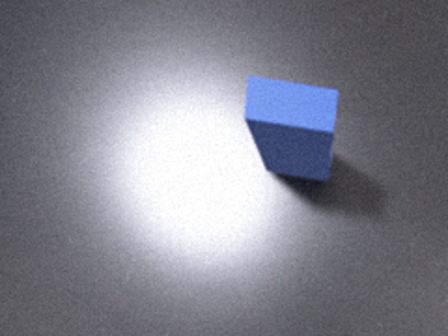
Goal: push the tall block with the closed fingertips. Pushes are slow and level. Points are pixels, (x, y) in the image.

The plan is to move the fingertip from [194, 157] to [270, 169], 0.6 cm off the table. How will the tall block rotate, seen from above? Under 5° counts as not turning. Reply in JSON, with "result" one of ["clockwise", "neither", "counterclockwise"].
{"result": "counterclockwise"}
